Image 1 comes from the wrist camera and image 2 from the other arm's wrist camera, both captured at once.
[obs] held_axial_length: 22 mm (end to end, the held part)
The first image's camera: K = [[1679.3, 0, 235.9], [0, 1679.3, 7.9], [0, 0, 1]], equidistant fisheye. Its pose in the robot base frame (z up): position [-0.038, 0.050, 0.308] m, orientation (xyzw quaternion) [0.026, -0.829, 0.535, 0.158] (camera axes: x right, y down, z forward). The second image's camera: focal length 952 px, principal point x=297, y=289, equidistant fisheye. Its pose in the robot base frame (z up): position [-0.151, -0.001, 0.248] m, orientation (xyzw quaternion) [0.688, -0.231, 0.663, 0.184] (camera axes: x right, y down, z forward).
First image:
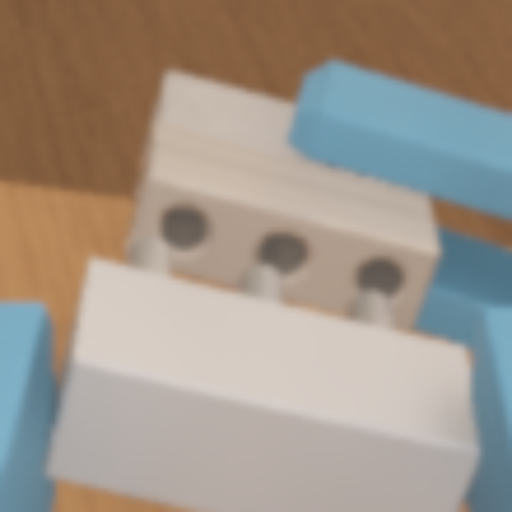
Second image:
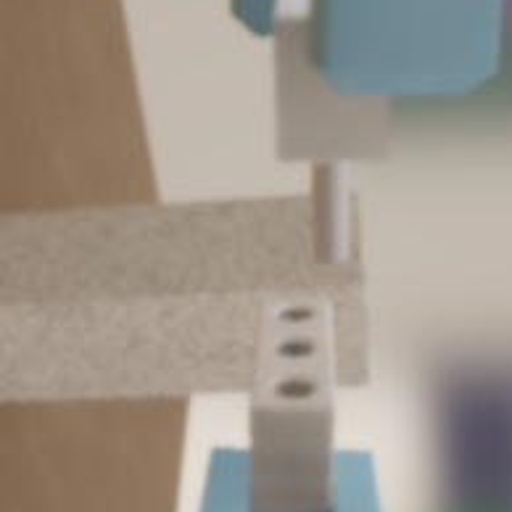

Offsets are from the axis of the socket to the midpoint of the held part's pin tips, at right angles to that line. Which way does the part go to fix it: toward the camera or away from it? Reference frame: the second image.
Toward the camera, 2.7 mm.
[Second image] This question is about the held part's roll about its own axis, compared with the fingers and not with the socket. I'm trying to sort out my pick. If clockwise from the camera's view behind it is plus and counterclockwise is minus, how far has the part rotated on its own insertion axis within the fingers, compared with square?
15°
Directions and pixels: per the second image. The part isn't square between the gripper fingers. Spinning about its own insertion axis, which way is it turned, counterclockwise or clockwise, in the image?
clockwise
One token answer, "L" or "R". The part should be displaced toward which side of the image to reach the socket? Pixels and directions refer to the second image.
L
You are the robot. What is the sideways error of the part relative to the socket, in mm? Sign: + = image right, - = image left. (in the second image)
+3.1 mm
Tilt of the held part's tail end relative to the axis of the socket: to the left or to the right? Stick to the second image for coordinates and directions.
Left
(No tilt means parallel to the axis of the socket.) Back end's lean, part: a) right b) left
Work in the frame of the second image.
b
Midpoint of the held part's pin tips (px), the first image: x=260, y=283
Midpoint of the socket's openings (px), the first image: x=282, y=257
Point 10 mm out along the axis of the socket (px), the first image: x=282, y=317
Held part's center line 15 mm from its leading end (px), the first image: x=262, y=400
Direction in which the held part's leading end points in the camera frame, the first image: [0.01, -0.34, 0.94]
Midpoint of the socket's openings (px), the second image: x=293, y=346
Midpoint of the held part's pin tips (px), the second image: x=329, y=222
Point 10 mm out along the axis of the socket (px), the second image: x=296, y=252
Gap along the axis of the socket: 1.21 cm
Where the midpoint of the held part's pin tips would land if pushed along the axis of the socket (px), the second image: x=325, y=334
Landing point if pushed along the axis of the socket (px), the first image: x=261, y=213
